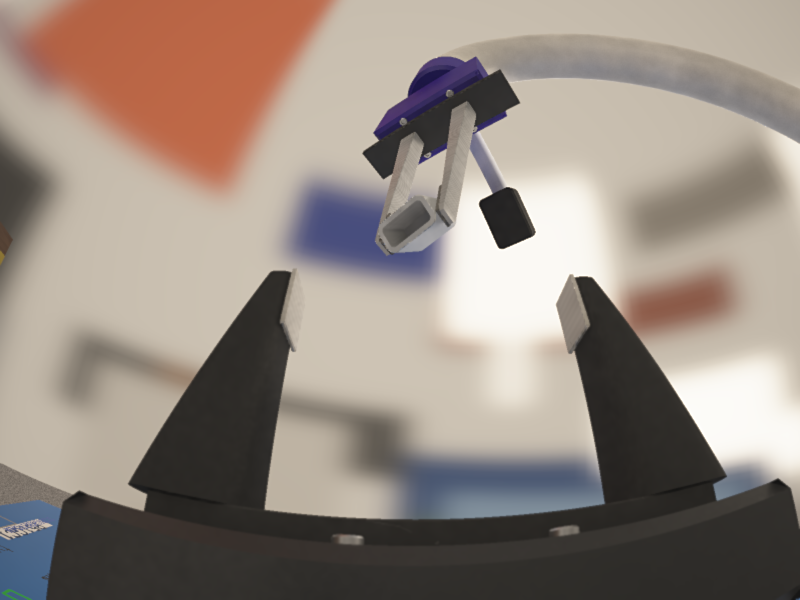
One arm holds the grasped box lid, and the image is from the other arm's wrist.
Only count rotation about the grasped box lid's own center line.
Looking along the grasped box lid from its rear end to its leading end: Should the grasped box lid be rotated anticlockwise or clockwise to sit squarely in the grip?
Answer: anticlockwise
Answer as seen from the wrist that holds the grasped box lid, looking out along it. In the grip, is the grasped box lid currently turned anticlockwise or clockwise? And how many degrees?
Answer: clockwise, 10°
